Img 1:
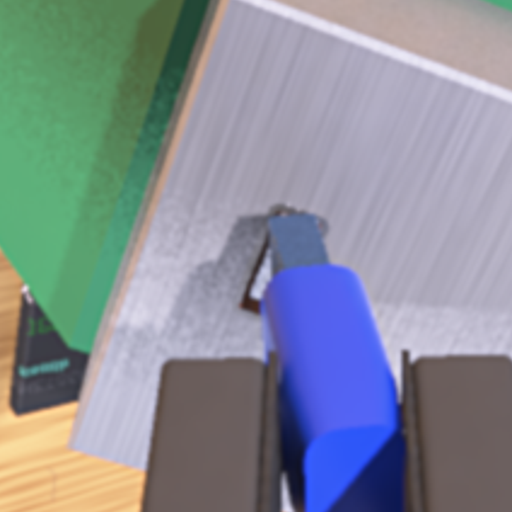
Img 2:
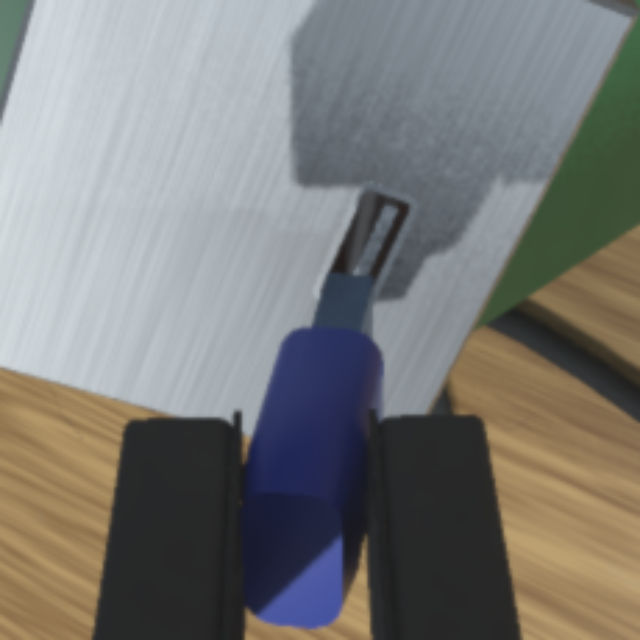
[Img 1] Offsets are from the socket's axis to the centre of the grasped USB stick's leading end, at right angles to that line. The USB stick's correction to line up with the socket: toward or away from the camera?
Away
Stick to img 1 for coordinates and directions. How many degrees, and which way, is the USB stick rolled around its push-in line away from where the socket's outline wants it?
21° counterclockwise.
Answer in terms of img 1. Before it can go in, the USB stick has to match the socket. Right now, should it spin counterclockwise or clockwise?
clockwise
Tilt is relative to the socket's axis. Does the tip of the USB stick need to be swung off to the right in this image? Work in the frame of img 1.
Yes.
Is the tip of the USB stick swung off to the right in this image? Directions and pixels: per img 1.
No.
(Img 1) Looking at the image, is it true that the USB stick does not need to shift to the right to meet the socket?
Yes
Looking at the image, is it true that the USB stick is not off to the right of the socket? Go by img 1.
No
